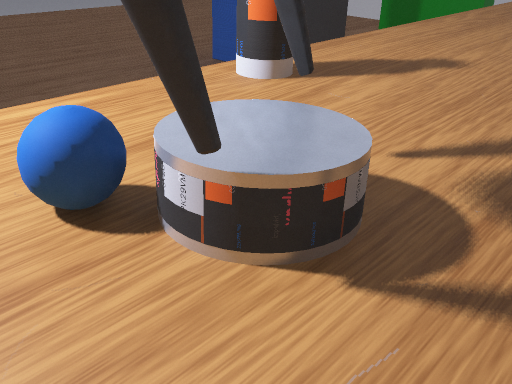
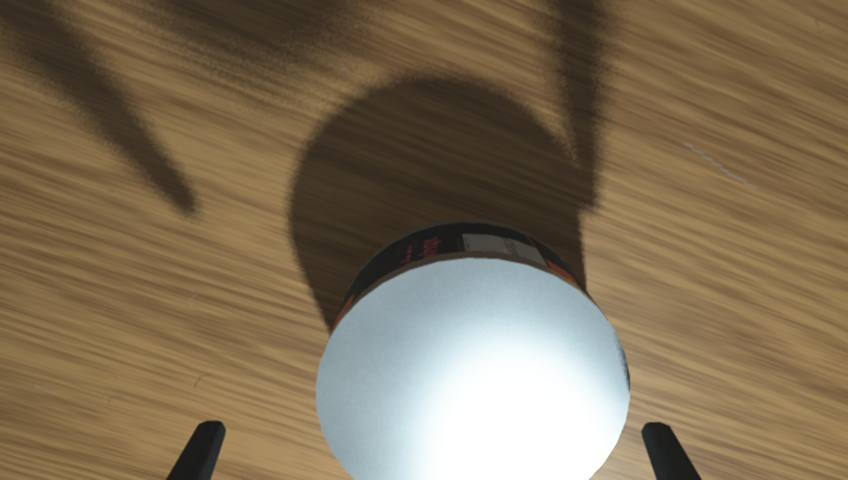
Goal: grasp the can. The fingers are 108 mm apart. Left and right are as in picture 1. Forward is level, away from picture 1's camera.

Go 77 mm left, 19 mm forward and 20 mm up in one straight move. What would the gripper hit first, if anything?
Nothing
